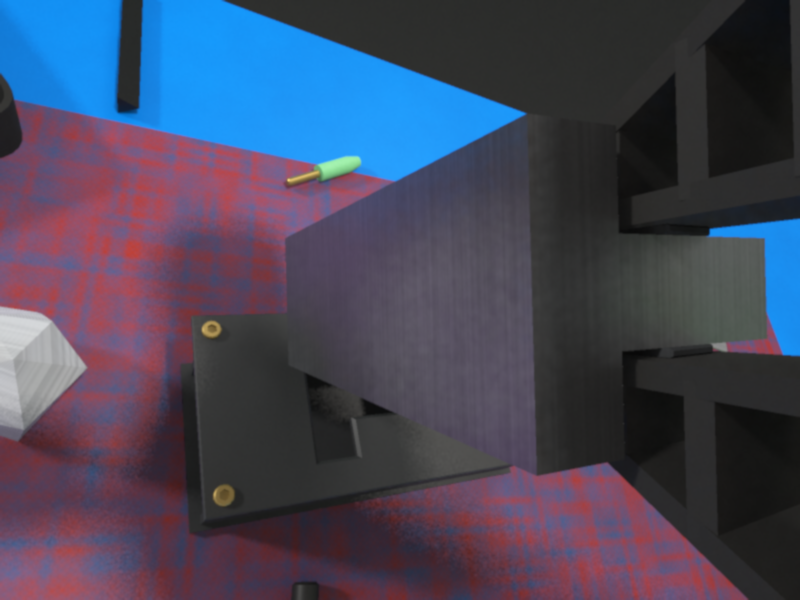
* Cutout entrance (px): (366, 393)
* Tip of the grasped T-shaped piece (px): (347, 299)
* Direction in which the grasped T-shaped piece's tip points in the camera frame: [-0.41, 0.01, 0.91]
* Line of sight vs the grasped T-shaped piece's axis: 18°
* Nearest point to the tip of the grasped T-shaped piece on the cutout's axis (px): (389, 375)
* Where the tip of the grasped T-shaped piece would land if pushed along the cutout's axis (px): (328, 324)
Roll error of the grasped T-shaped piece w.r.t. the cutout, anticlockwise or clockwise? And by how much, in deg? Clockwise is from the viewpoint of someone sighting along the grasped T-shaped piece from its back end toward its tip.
0°
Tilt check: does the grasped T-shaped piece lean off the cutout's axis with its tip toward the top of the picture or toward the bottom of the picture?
Up
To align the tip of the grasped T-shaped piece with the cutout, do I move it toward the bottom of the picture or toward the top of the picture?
Down
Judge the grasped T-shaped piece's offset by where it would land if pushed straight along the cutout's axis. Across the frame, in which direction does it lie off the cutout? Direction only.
left
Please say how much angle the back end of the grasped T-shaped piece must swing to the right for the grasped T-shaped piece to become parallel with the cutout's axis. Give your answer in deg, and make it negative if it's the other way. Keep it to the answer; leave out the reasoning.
-3
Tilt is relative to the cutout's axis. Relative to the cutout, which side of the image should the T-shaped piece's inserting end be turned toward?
Right
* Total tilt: 24°
